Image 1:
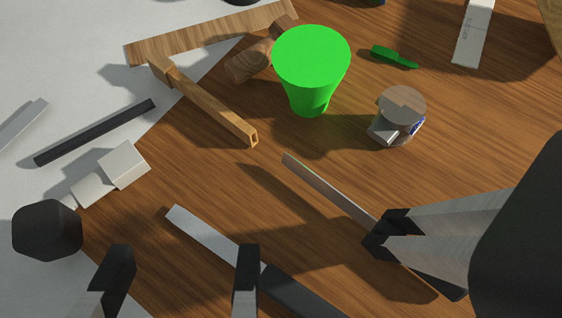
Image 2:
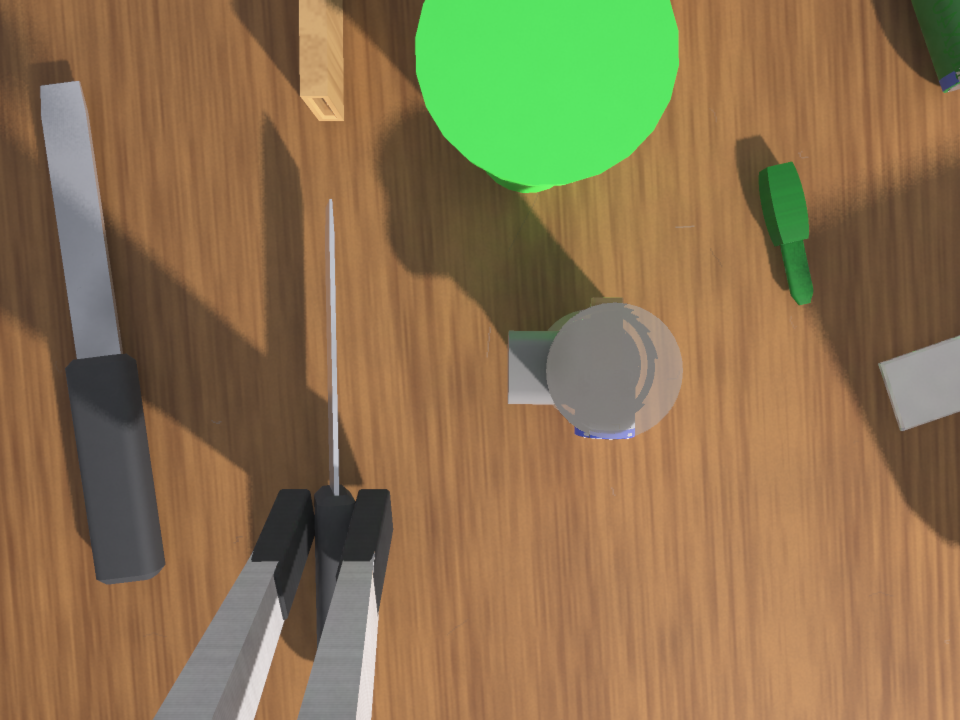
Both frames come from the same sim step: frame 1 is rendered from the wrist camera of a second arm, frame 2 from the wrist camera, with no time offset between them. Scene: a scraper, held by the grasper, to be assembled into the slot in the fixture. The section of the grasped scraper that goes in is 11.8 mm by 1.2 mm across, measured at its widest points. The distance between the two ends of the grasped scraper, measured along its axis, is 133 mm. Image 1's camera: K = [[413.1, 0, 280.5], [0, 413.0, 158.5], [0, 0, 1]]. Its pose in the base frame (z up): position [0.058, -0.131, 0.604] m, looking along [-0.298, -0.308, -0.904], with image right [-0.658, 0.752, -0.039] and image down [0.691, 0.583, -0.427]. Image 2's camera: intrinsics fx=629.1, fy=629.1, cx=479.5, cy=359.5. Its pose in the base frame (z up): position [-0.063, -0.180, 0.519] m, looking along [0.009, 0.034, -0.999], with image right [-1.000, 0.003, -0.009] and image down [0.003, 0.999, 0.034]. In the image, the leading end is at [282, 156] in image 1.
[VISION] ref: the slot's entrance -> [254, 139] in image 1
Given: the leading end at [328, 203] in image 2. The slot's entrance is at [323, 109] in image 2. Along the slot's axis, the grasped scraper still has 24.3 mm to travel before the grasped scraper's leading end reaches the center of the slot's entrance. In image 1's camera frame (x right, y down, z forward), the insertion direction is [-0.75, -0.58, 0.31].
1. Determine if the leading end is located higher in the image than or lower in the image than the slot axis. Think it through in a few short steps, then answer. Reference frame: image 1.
Leading end at [282, 156], slot at [254, 139]
Gap along the axis ≈ 24.3 mm
Pushed straight in, it lands at [255, 135]
Its miss has a component of 3.5 px toward the top of the picture
Scale that way ≈ 1.48 px/mm
Offset = 3.5 / 1.48 = 2.4 mm
Answer: Higher
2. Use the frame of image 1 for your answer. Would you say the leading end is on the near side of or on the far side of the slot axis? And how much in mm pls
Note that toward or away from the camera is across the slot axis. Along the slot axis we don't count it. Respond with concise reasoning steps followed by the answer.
Image 1: leading end at [282, 156], slot at [254, 139]
Image 2: leading end at [328, 203], slot at [323, 109]
Let g be the gap along the axis, d the offset away from image 1's camera, and s the offset downward in image 1
s ≈ -2.4 mm
In image 1 it looks 21.8 mm out along the axis: 0.92 g + 0.38 d = 21.8
In image 2 it looks 1.1 mm across the axis (right is positive): 0.54 d - 0.84 s = 1.1
Solving: g = 24.4 mm, d = -1.7 mm
Answer: 1.7 mm to the near side
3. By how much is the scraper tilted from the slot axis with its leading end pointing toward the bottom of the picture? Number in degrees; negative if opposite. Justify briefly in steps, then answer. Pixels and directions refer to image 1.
Leading end at [282, 156]
50 mm back along its center line: [344, 203]
If it were straight, that would be at [343, 203]
The difference has a component of 0.6 px toward the top of the picture
At about 1.62 px/mm, that's 0.6 / 1.62 = 0.4 mm
Its back end leans asin(0.4 / 50) = 0° that way
Answer: 0
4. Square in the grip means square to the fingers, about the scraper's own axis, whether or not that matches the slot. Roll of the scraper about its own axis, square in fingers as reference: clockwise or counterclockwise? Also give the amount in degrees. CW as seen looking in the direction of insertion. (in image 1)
19 deg clockwise
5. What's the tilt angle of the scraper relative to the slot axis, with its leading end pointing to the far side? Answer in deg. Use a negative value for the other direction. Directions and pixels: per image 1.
0
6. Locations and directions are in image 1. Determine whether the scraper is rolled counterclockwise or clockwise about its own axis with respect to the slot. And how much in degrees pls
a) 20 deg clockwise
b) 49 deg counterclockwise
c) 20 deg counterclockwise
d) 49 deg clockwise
a
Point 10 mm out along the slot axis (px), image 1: [265, 147]
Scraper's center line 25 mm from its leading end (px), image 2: [330, 303]
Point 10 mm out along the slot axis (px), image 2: [323, 148]
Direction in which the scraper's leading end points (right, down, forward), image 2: [-0.01, -1.00, -0.03]
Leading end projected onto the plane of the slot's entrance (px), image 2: [327, 105]
